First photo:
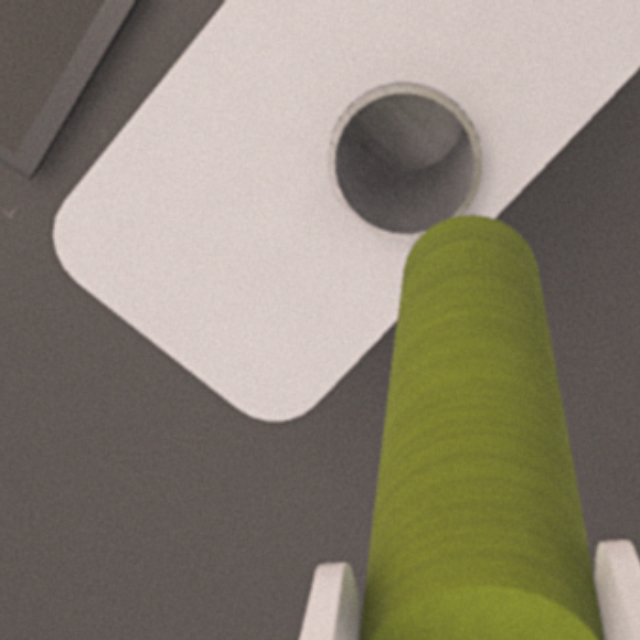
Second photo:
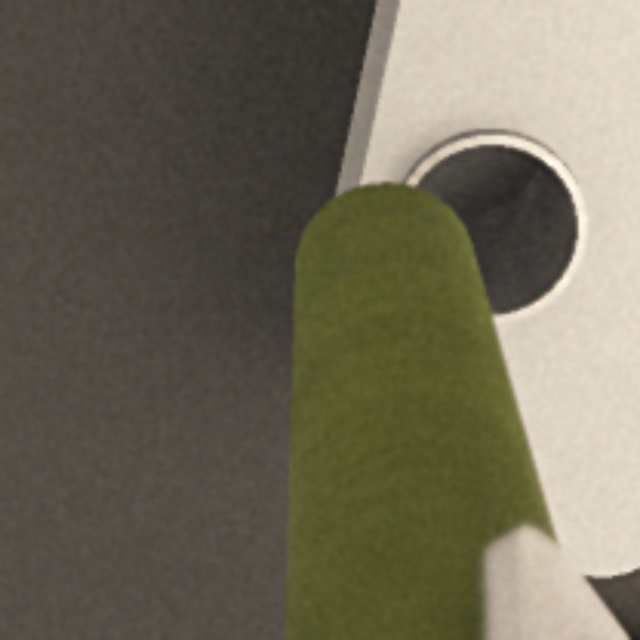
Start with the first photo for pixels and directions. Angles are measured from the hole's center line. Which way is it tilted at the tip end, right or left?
right
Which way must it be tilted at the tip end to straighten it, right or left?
left
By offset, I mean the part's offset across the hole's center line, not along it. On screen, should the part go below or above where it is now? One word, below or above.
above
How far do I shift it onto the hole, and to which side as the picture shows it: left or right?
10.6 mm to the left
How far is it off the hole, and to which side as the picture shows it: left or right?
10.6 mm to the right
